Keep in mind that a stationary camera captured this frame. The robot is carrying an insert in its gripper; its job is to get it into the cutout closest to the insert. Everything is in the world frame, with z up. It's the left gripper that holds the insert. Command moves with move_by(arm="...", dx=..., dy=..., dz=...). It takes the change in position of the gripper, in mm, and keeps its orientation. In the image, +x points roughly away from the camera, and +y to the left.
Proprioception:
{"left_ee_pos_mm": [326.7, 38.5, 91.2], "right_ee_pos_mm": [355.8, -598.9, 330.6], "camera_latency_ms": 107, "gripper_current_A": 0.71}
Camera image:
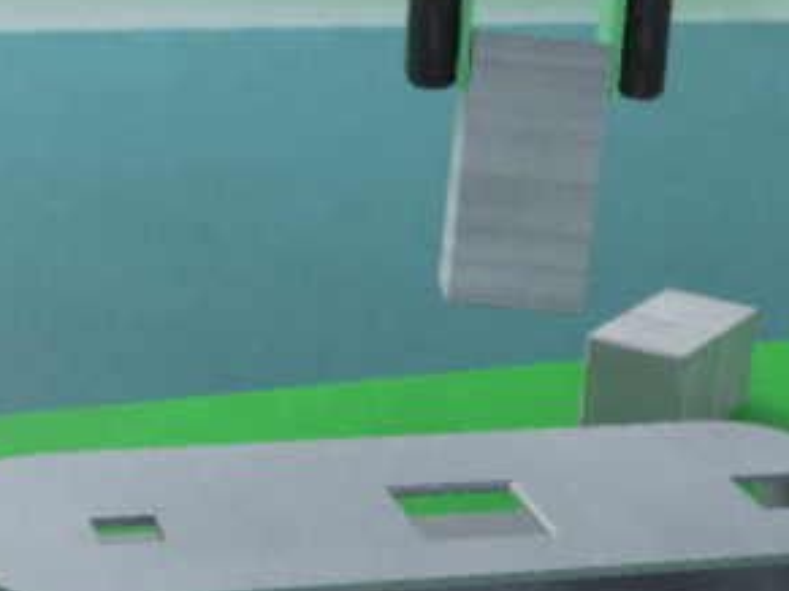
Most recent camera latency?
107 ms
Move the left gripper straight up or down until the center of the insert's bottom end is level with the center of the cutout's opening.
move_by(arm="left", dx=0.0, dy=0.0, dz=-38.3)
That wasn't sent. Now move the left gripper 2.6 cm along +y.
move_by(arm="left", dx=0.0, dy=26.0, dz=0.0)
